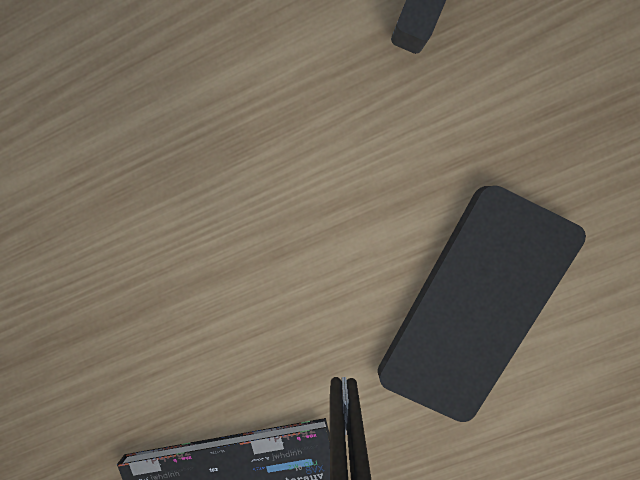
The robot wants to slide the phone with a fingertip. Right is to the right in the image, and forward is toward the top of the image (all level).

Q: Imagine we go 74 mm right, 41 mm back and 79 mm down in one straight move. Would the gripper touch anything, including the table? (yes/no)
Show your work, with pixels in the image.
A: Path of the gripper's tip: (343, 391) to (440, 372)
Height above the table: 82 mm to 3 mm
After 107 mm, a finger hits the phone at (435, 382).
Answer: yes
